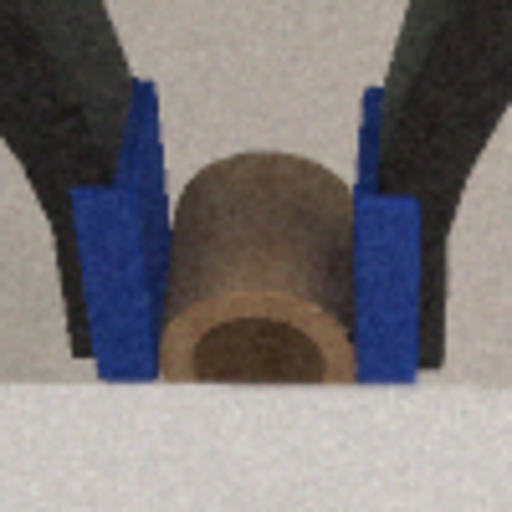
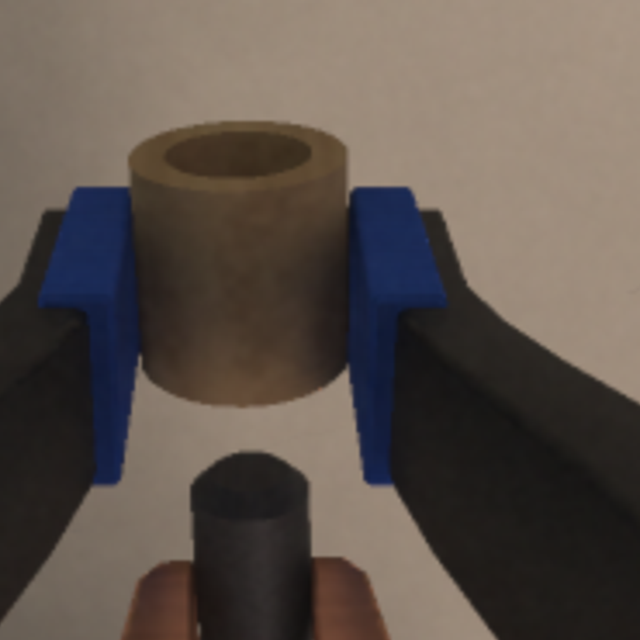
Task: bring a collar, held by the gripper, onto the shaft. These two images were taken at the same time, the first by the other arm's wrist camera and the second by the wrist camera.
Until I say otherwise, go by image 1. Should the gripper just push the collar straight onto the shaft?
Yes. It's lined up and straight, so guide it straight on.
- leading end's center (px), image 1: (258, 365)
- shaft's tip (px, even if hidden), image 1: (251, 460)
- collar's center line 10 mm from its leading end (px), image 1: (263, 290)
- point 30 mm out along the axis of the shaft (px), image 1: (268, 234)
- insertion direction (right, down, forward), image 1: [0.00, 0.74, -0.67]
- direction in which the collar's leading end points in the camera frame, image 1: [0.00, 0.74, -0.67]
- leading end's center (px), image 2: (245, 359)
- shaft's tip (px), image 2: (249, 470)
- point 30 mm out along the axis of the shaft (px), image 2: (238, 171)
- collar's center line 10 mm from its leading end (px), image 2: (241, 258)
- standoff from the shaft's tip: 11.9 mm
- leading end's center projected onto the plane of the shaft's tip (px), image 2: (249, 471)
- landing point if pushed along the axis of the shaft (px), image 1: (250, 460)
